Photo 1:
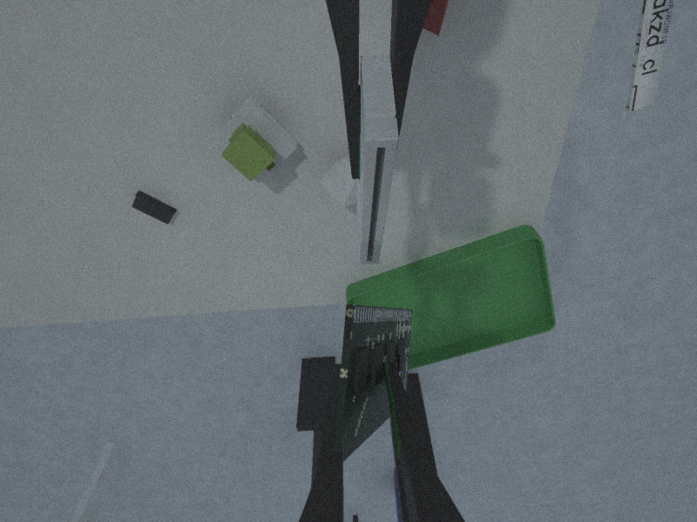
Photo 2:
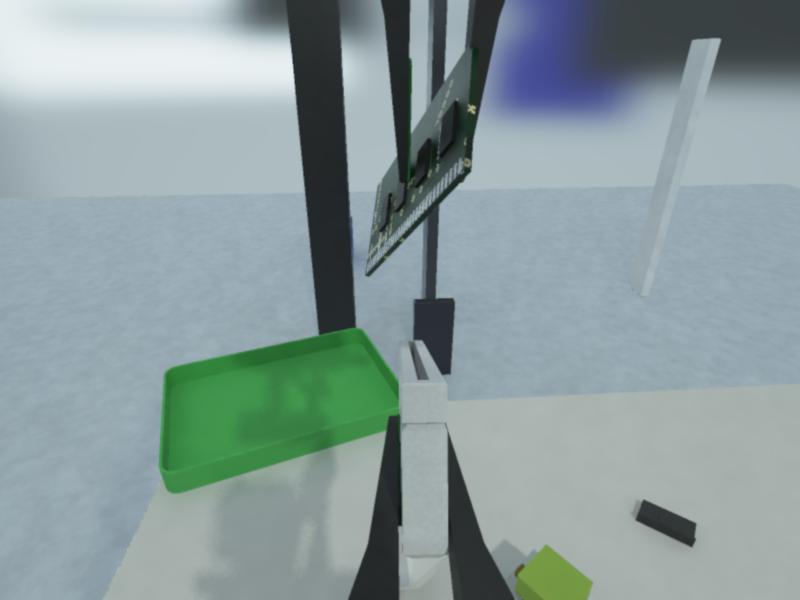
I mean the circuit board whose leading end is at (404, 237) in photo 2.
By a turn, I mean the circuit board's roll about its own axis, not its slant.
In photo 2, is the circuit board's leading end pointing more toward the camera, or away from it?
Toward
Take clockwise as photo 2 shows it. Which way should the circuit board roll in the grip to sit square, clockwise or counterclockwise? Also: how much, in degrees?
Counterclockwise, 21 degrees
